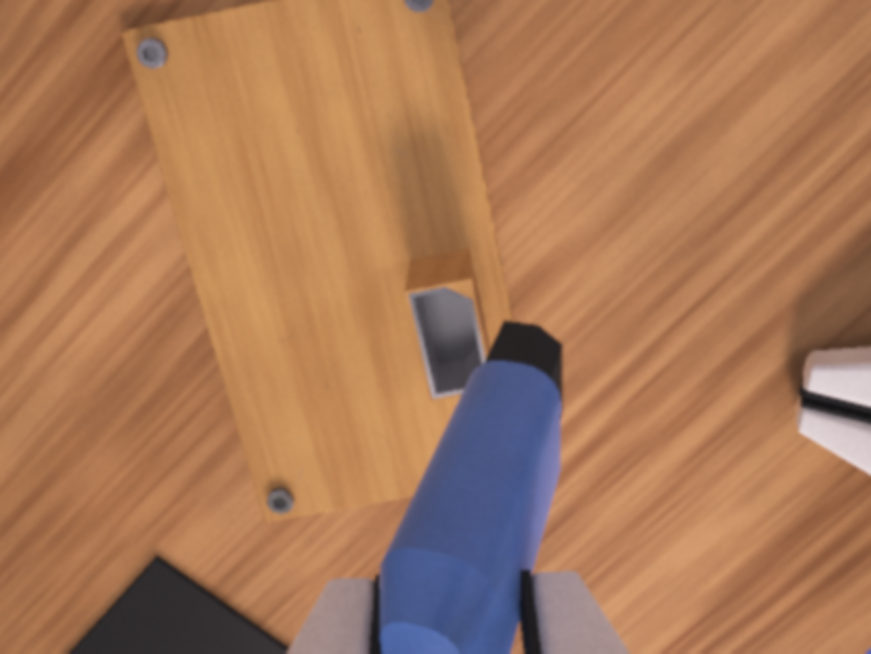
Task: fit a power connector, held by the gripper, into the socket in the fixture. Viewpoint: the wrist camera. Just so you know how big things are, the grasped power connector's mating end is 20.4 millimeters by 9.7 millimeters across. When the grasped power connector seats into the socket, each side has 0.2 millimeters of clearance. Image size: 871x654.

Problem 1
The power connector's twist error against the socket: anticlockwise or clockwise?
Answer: The twist error is clockwise.
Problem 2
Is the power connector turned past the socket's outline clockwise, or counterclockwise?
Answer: clockwise
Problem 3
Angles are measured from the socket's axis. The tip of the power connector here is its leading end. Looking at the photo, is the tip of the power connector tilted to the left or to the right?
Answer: To the right.
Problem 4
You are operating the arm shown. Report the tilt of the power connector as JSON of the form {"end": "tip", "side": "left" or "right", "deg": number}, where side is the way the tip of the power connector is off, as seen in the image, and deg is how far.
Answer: {"end": "tip", "side": "right", "deg": 19}
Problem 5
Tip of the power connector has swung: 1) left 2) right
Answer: 2
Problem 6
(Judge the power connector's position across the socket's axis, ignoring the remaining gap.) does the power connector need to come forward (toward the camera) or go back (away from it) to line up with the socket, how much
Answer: back, 2 mm
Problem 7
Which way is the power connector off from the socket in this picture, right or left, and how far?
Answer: Right, 14 mm
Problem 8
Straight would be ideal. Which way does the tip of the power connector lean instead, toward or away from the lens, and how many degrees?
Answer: Toward the lens, 9°
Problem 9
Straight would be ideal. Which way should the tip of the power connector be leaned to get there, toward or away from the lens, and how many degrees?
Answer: Away from the lens, 9°
